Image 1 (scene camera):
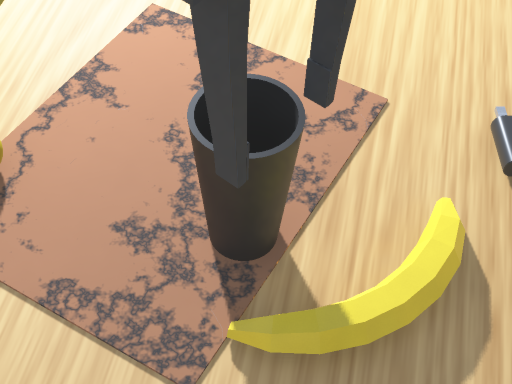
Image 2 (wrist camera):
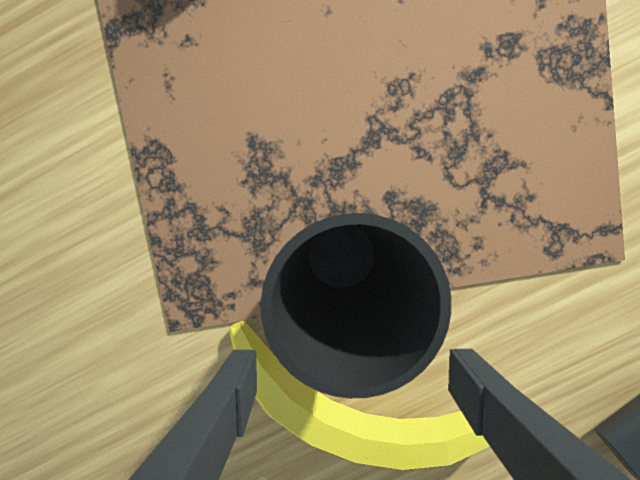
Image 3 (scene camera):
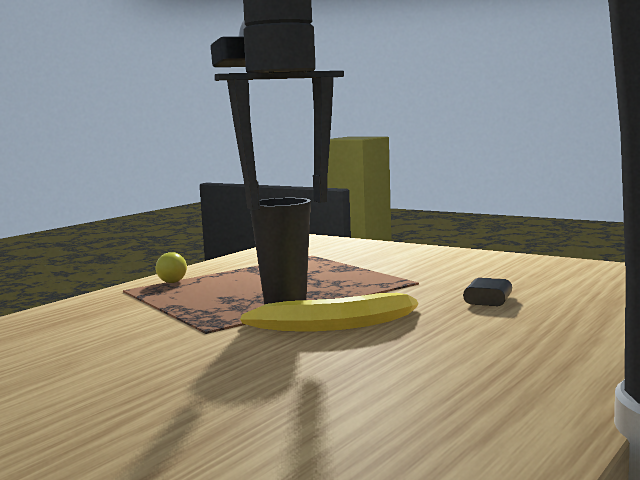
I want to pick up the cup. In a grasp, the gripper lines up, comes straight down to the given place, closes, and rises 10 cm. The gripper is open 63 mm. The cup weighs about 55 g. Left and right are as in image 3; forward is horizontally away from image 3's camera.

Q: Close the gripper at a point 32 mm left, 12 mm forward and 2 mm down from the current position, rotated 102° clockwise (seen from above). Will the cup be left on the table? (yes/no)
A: yes
